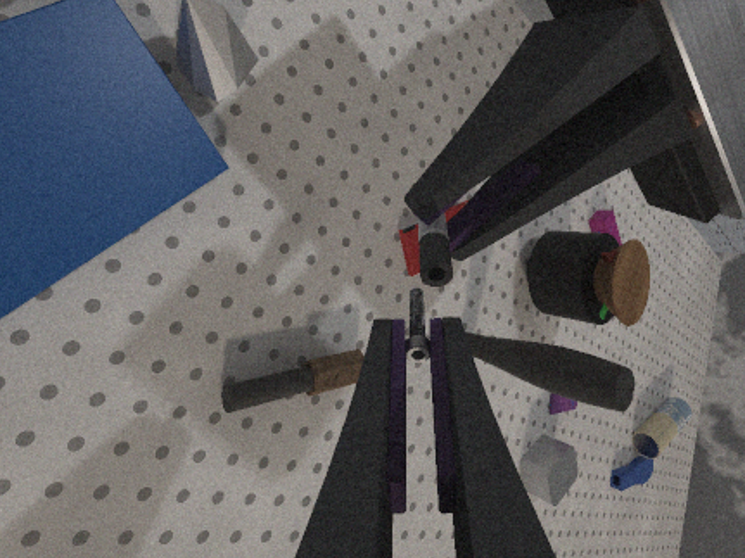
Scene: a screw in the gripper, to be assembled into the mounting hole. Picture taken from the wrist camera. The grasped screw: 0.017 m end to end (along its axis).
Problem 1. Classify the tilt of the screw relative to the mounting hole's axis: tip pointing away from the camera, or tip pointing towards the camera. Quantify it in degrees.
Towards, 0.9°

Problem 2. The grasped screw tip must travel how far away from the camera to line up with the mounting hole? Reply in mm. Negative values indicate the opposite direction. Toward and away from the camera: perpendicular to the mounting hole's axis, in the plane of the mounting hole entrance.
-3.2

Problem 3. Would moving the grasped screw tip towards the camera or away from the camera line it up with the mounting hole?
Towards

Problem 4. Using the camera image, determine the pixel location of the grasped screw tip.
(416, 292)

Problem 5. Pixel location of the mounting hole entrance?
(436, 274)

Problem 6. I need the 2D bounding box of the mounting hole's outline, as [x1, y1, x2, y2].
[427, 267, 445, 281]

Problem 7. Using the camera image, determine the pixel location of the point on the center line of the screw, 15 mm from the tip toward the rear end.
(417, 348)

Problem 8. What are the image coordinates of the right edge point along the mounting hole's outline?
(445, 273)

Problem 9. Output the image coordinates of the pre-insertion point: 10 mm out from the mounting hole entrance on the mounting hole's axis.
(439, 307)

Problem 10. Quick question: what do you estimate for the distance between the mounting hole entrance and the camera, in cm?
9.8 cm

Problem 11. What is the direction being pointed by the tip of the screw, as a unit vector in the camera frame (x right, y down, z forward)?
[0.02, -0.53, 0.85]

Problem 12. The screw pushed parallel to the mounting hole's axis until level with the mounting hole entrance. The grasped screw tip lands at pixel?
(416, 287)
